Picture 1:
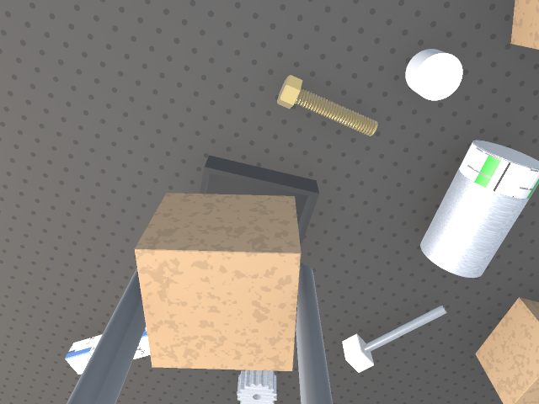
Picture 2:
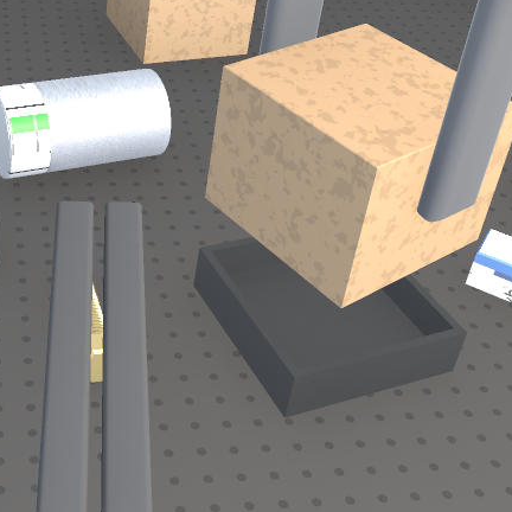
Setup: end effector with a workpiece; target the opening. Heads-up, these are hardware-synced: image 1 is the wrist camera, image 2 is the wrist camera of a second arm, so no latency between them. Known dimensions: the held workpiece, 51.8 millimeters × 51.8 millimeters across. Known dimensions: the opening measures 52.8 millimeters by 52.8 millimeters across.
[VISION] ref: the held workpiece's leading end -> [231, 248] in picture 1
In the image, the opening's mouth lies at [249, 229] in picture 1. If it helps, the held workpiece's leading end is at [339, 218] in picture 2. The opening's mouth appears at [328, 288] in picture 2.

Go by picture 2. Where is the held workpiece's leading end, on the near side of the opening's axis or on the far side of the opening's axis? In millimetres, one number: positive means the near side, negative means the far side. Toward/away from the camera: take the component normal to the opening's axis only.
12.7
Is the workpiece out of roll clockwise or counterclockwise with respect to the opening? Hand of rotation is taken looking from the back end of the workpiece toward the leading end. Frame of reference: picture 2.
counterclockwise
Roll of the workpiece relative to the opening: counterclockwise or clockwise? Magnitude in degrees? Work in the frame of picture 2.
counterclockwise, 13 degrees
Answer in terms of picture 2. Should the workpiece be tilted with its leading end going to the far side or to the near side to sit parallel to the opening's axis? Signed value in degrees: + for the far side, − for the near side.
-1
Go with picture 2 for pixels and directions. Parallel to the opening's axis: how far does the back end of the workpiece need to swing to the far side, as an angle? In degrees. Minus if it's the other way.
1
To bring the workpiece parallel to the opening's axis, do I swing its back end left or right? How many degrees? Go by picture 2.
right, 1 degree
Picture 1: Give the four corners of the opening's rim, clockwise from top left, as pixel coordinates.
[208, 172], [312, 196], [284, 278], [191, 258]
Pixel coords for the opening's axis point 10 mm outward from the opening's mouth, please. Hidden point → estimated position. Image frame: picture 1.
[248, 239]
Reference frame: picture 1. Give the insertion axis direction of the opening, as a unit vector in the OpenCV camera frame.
[0.02, -0.46, 0.89]
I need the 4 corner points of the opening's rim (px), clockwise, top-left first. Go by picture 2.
[210, 251], [352, 222], [454, 328], [298, 369]
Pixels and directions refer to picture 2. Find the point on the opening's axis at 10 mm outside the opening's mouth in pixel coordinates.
[334, 262]
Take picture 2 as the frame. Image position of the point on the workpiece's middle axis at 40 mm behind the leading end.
[370, 90]
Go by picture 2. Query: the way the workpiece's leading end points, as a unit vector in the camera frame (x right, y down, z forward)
[-0.07, 0.82, 0.57]
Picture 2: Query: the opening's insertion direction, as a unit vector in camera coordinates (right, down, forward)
[-0.08, 0.83, 0.55]
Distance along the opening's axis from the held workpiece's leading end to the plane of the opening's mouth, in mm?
34.1 mm
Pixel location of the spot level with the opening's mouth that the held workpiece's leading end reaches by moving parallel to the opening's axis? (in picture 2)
[315, 313]
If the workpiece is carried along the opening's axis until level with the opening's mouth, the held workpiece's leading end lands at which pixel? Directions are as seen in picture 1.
[237, 209]
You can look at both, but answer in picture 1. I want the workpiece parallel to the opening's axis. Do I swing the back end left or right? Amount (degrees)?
0 degrees
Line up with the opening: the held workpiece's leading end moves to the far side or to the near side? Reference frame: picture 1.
far side
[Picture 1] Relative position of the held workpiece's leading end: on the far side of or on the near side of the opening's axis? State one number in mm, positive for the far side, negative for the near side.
-10.6
